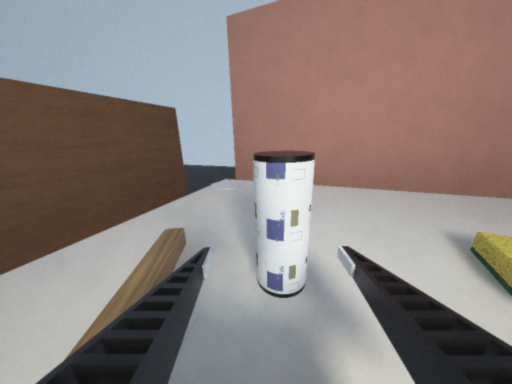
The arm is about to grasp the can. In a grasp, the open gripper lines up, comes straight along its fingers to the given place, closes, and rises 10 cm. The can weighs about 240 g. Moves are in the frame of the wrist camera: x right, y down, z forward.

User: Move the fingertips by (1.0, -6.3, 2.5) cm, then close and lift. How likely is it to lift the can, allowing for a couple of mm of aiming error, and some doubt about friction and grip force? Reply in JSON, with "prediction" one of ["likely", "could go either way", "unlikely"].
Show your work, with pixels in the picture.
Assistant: Open fingertips: (231, 171) and (335, 169)
Their height above the table: 11.9 cm
Way in: clear.
The fingers overlap it by 2.2 cm from their tips.
Width at the pads: 5.1 cm
Once gripped, the pads press on it about 10° from head-on.
Weight: about 240 g
Center of mass: (281, 222)
The pads can hold that.
Answer: {"prediction": "likely"}

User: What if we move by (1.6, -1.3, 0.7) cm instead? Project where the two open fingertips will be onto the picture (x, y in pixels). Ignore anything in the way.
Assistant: (235, 232) and (353, 230)

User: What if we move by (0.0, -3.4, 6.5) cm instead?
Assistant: (227, 201) and (310, 200)

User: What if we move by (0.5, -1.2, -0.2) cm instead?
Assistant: (220, 237) and (345, 235)

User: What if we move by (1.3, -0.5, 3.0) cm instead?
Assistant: (235, 236) and (336, 235)
